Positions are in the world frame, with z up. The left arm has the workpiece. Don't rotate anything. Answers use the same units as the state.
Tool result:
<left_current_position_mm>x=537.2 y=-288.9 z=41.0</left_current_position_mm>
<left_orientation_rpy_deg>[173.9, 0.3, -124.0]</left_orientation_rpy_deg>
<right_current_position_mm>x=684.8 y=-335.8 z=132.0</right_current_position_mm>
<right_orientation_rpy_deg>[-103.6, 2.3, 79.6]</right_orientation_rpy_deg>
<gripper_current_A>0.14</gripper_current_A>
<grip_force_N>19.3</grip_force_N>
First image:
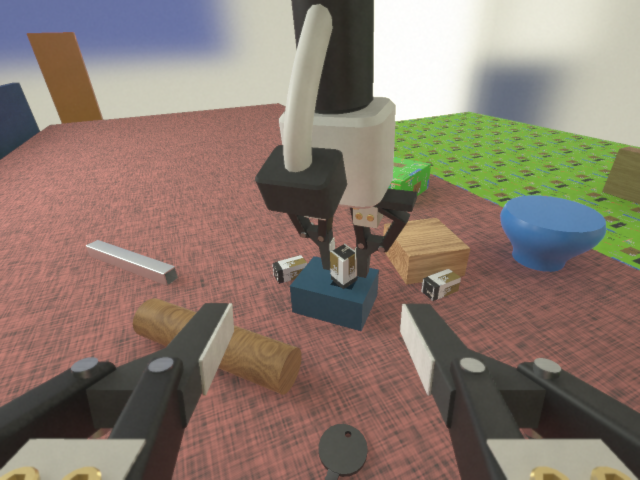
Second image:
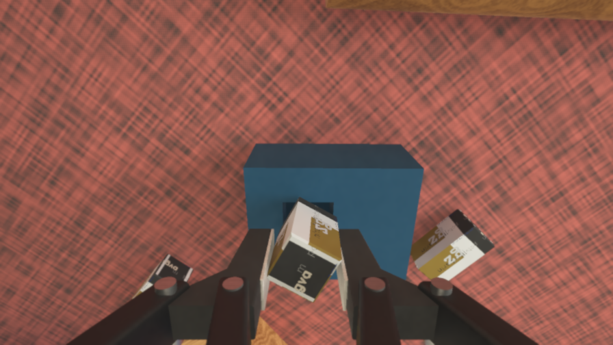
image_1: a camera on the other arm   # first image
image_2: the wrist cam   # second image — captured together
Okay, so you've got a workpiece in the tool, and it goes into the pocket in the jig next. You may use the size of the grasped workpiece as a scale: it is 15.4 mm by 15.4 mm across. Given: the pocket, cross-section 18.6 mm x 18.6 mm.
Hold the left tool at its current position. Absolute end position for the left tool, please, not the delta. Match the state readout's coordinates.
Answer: x=537.2 y=-288.9 z=41.0
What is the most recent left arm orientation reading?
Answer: [173.9, 0.3, -124.0]
